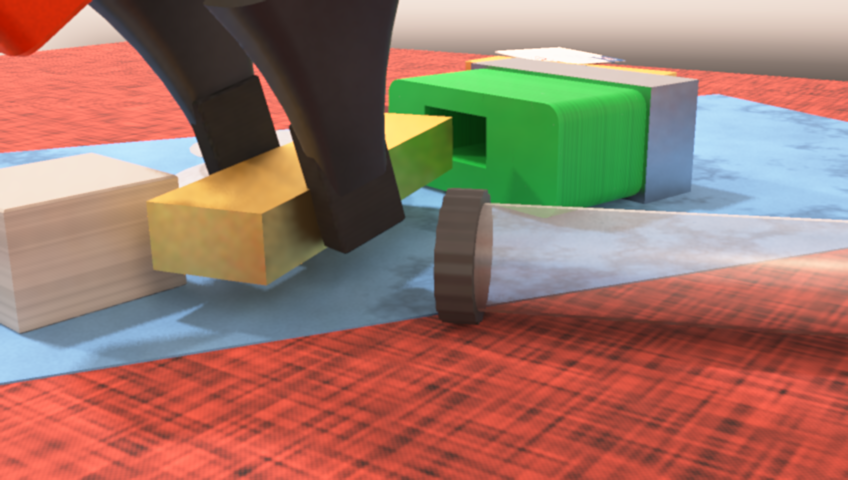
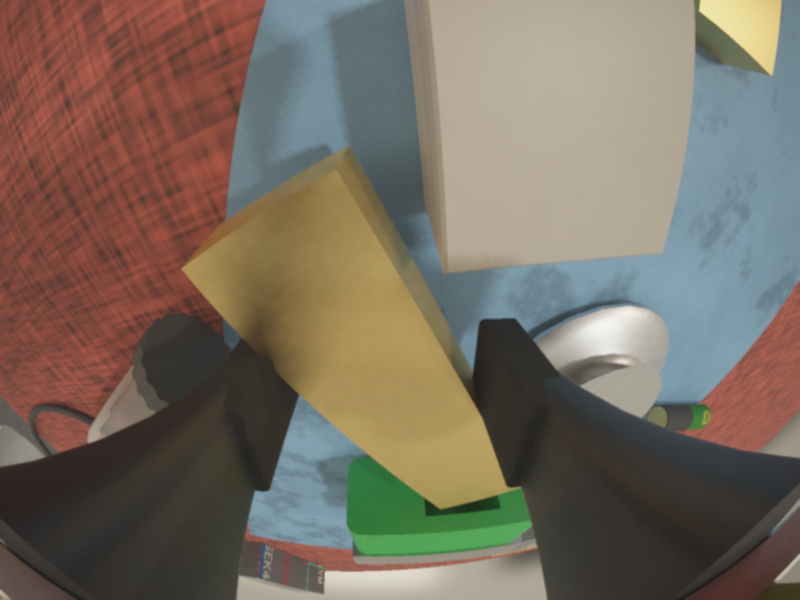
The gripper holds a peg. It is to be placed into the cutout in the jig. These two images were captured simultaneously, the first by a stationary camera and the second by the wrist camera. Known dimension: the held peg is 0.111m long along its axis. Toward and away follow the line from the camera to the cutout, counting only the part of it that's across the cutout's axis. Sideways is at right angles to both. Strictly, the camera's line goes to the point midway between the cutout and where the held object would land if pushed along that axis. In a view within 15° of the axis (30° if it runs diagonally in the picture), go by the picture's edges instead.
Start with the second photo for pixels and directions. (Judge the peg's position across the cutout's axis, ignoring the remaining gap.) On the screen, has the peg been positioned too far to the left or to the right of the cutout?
It has been positioned too far to the right.

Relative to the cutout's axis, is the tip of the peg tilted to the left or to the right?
Right
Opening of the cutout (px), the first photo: (454, 136)
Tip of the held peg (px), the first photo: (408, 139)
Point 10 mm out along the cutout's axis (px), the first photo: (431, 140)
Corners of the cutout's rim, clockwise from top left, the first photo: (424, 105), (486, 117), (486, 168), (425, 153)
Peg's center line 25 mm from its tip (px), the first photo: (374, 157)
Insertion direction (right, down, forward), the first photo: [0.77, -0.19, 0.61]
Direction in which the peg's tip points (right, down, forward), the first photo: [0.39, -0.29, 0.88]
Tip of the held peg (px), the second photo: (476, 479)
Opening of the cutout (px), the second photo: (461, 494)
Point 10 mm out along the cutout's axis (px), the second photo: (465, 485)
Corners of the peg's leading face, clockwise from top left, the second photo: (436, 470), (511, 448), (521, 487), (440, 509)
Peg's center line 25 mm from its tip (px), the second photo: (454, 453)
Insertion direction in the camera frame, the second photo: [-0.02, 0.80, 0.61]
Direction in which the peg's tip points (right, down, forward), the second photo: [0.44, 0.71, 0.54]
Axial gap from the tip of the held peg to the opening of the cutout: 1.71 cm
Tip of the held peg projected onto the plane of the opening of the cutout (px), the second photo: (468, 495)
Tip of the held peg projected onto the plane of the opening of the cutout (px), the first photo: (448, 132)

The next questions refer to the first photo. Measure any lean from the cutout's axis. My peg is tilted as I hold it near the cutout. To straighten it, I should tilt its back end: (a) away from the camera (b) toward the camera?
a

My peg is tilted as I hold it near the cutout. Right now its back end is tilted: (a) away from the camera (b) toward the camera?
b
